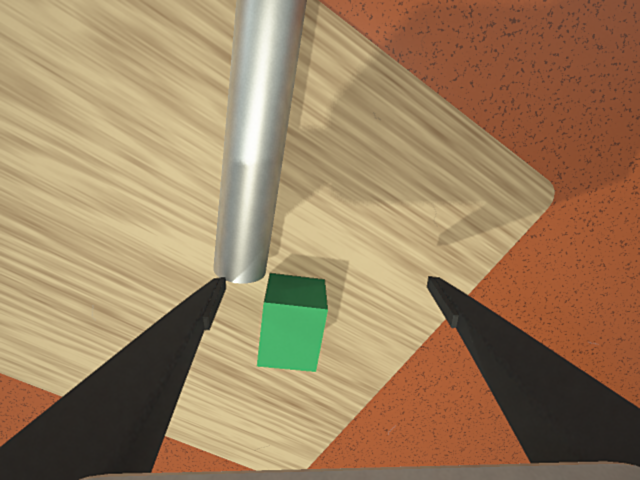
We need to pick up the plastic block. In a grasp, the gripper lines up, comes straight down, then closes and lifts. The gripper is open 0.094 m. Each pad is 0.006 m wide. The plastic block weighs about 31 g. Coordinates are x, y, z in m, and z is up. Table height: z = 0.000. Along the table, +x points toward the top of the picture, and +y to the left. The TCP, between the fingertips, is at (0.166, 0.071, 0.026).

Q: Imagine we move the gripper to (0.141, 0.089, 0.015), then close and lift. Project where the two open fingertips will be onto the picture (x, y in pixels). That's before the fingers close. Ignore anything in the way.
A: (201, 313) and (382, 311)

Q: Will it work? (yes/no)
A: yes

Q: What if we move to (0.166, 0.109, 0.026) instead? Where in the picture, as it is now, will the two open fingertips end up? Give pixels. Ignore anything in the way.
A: (142, 283) and (346, 282)
